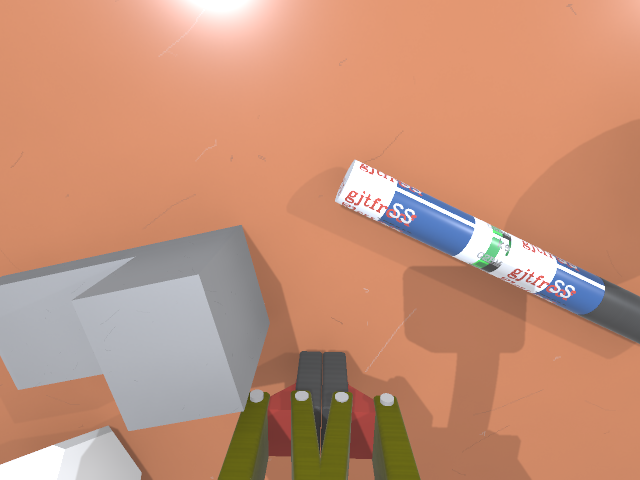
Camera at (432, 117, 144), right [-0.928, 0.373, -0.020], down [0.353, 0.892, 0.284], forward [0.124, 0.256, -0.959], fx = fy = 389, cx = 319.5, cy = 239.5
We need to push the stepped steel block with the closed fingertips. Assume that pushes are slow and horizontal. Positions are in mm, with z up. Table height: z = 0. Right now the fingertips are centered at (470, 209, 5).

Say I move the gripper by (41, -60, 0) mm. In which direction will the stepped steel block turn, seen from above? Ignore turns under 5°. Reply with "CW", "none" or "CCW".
CCW

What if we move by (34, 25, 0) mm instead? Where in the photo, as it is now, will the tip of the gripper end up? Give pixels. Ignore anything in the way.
(272, 443)
